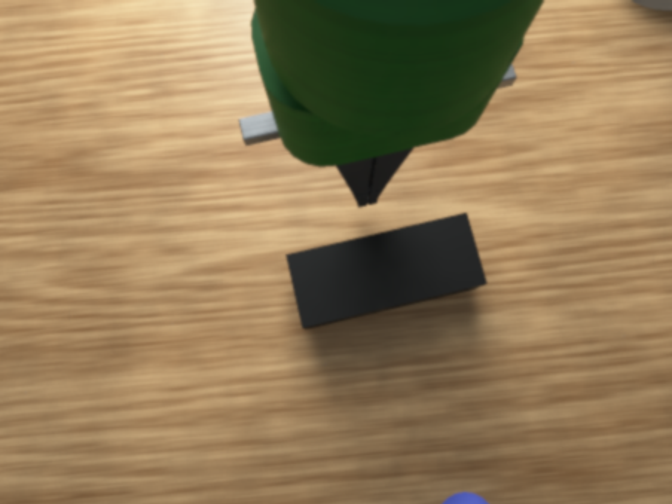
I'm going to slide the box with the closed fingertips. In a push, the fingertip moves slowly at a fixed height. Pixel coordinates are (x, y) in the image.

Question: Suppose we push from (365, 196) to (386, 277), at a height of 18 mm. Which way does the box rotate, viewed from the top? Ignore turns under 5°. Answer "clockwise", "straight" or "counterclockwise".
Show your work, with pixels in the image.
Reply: In the image, it goes mostly down.
The center of mass is at (383, 272).
The push's line passes through the center of mass.
Pushing down, through the center of mass, slides it with almost no turn.
Answer: straight
